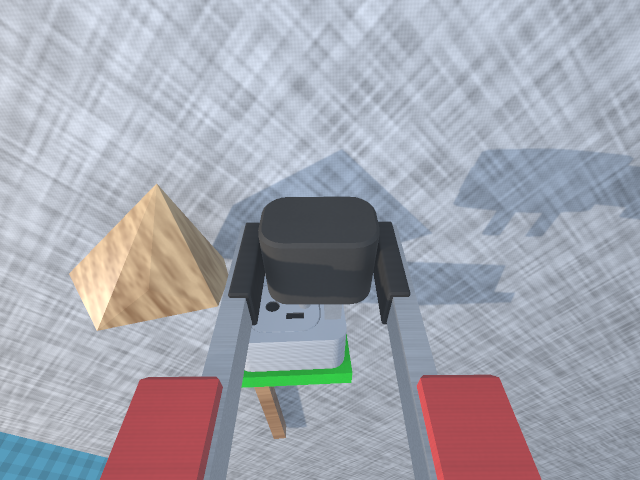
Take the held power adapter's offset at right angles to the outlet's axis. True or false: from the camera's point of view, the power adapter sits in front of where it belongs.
True
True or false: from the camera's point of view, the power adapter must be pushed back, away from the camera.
True
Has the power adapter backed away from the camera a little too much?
No
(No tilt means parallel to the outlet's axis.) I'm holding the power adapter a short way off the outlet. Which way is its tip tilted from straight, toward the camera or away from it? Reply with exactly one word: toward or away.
away
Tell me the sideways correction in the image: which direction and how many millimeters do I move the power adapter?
Left, 15.2 mm
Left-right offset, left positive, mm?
-15.2 mm
